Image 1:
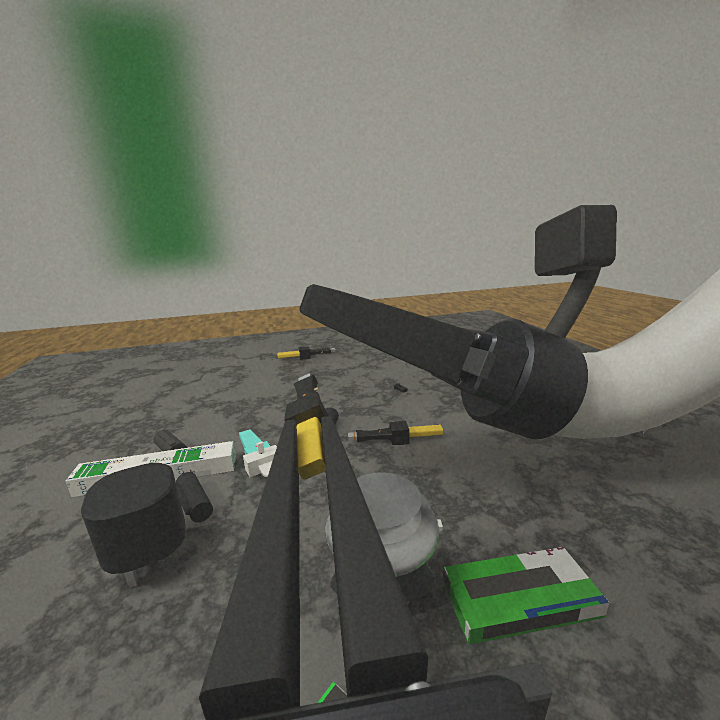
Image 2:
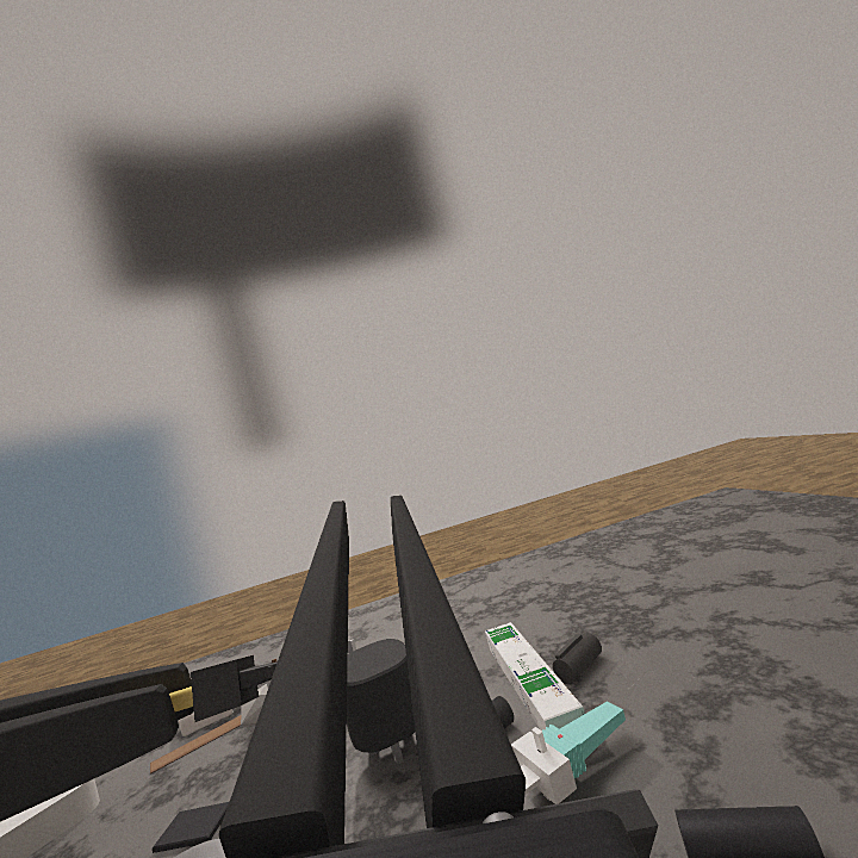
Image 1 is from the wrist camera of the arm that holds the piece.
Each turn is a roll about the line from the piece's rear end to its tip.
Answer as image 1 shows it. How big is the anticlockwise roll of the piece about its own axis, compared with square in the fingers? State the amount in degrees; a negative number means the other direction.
20
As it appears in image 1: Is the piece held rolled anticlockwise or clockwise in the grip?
Anticlockwise
